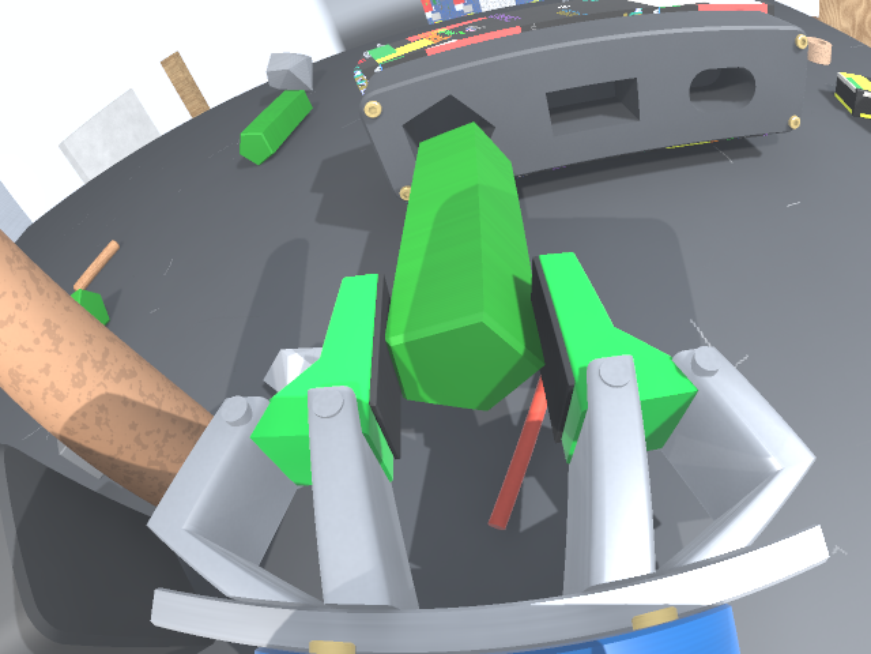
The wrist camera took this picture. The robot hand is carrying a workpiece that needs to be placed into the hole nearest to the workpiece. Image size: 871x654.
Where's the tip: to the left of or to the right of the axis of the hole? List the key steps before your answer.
Tip at [462, 163], hole at [448, 139]
Gap along the axis ≈ 12.3 mm
Pushed straight in, it lands at [460, 147]
Its miss has a component of 10.3 px to the right
Scale that way ≈ 2.97 px/mm
Offset = 10.3 / 2.97 = 3.5 mm
Answer: Right

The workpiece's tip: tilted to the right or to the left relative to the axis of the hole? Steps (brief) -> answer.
Tip at [462, 163]
50 mm back along its center line: [462, 262]
If it were straight, that would be at [476, 264]
The difference has a component of 14.1 px to the left
At about 4.38 px/mm, that's 14.1 / 4.38 = 3.2 mm
Its back end leans asin(3.2 / 50) = 4° that way, so its tip points to the right
Answer: Right

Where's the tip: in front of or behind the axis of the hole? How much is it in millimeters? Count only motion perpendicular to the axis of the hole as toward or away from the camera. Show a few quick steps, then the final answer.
Tip at [462, 163], hole at [448, 139]
Gap along the axis ≈ 12.3 mm
Pushed straight in, it lands at [460, 147]
Its miss has a component of 9.4 px away from the viewer
Scale that way ≈ 2.63 px/mm
Offset = 9.4 / 2.63 = 3.6 mm
Answer: 3.6 mm behind

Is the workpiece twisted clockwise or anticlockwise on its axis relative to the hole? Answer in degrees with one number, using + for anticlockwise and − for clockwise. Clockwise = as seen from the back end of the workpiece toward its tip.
-10

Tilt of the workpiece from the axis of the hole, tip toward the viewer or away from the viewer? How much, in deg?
1° away

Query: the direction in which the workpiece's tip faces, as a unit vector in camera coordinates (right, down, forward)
[0.05, -0.74, 0.67]
